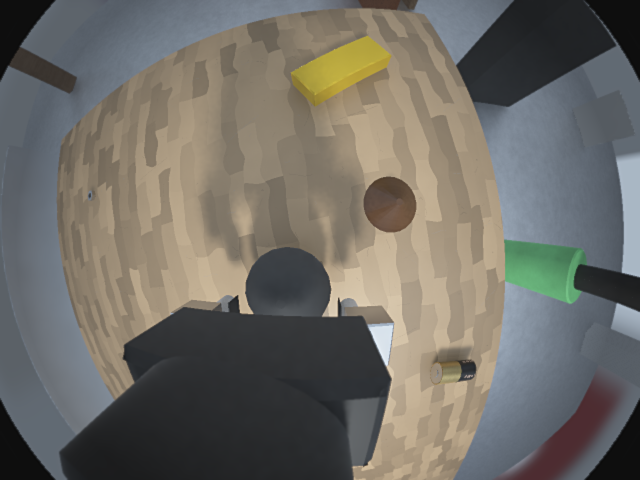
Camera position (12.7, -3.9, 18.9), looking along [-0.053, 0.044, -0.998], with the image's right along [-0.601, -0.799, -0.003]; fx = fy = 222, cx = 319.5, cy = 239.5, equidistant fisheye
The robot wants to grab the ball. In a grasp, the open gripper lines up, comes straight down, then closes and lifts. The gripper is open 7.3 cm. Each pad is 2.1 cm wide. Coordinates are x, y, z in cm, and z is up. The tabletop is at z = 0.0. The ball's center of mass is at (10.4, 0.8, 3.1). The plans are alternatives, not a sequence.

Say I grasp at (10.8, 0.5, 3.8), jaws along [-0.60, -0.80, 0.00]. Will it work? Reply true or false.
true

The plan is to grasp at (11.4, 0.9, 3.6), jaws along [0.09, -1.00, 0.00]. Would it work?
Yes.

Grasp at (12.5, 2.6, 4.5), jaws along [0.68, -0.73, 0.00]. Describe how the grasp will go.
It slips out of the fingers as they lift.

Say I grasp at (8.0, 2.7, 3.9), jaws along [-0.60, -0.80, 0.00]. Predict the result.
It slips out as the fingers close.

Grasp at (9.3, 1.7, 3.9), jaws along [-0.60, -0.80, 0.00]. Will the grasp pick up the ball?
Yes
